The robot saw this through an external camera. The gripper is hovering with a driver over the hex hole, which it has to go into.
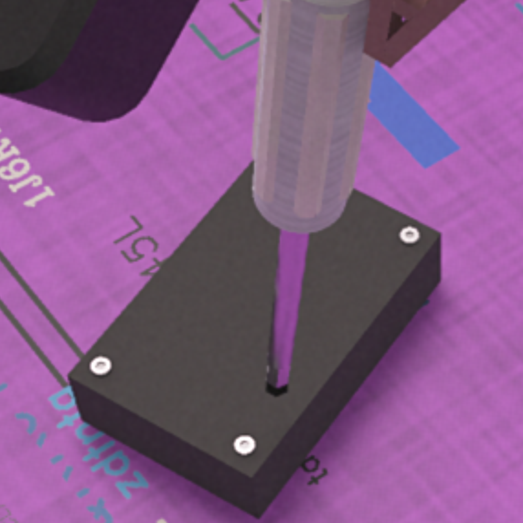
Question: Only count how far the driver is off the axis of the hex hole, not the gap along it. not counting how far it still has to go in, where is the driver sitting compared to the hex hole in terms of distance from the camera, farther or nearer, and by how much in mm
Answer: nearer, 7 mm

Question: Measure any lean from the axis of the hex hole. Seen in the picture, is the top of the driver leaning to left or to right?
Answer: right

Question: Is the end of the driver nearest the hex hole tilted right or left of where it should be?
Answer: left

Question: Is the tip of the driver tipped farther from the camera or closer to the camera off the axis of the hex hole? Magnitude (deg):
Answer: 8.7° farther

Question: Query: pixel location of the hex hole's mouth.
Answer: (276, 386)

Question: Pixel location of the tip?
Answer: (277, 377)

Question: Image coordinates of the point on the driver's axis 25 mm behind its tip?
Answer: (283, 326)

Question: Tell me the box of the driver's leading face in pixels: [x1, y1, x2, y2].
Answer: [266, 367, 287, 388]

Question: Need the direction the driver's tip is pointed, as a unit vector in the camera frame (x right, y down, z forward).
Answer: [-0.20, 0.35, 0.92]

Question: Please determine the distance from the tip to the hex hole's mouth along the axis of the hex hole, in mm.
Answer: 14

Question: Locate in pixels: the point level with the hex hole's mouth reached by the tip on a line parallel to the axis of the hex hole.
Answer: (281, 412)
